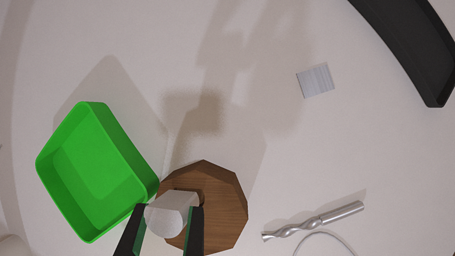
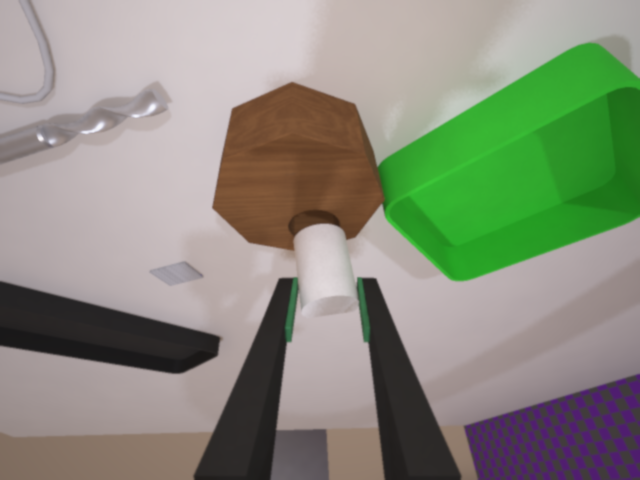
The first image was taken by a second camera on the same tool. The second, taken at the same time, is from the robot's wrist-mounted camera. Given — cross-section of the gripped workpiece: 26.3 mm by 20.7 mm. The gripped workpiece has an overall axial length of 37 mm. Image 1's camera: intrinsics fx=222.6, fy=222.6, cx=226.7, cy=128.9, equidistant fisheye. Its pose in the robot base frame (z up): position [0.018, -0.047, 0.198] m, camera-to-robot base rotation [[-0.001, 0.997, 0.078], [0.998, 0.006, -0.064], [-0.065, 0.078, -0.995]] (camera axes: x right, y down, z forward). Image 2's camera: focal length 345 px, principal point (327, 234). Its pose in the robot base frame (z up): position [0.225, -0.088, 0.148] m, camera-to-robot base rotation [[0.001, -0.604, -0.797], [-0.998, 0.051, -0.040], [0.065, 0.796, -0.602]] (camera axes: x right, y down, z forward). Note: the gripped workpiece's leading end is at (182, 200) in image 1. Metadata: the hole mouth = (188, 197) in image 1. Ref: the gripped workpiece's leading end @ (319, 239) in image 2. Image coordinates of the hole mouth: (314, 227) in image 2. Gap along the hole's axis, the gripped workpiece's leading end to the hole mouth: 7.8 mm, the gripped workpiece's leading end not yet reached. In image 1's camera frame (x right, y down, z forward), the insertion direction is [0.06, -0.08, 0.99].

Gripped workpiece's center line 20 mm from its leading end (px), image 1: (172, 209)
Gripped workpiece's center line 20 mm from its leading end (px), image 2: (325, 274)
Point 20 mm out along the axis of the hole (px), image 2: (316, 259)
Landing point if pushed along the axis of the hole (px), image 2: (318, 227)
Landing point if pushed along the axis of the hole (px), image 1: (185, 196)
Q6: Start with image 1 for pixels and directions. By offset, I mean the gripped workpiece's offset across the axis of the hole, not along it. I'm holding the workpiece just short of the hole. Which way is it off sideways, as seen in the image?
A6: Left.
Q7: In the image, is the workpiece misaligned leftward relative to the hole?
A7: Yes
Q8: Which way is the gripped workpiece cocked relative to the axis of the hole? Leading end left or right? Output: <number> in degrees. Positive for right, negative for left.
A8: 5
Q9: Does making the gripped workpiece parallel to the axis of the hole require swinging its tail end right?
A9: Yes
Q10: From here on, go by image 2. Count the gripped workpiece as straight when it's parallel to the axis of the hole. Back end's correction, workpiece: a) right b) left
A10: b
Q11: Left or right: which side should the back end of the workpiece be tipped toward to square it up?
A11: Left
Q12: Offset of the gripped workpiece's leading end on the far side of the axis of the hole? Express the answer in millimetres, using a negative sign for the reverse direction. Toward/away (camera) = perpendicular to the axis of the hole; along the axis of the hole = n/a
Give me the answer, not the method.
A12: 0.7
